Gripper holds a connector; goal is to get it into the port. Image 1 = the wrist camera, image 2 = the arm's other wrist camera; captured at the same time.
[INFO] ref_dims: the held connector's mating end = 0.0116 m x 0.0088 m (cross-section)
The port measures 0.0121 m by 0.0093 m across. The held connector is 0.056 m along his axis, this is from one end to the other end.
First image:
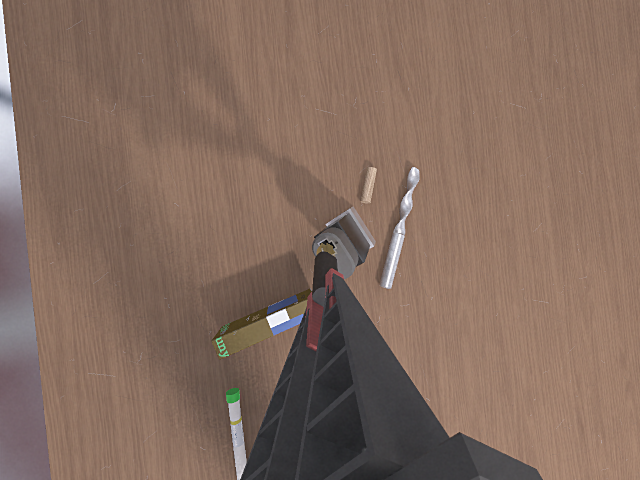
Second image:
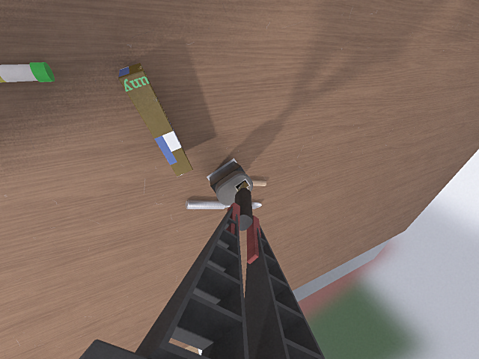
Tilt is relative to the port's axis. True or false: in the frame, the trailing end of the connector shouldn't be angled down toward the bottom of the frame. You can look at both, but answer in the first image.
True
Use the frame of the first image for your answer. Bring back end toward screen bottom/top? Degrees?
Toward screen top, 11°
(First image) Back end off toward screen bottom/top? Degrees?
Toward screen bottom, 11°
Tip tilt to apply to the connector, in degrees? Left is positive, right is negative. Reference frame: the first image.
-14°
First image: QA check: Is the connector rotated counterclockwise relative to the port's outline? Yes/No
Yes
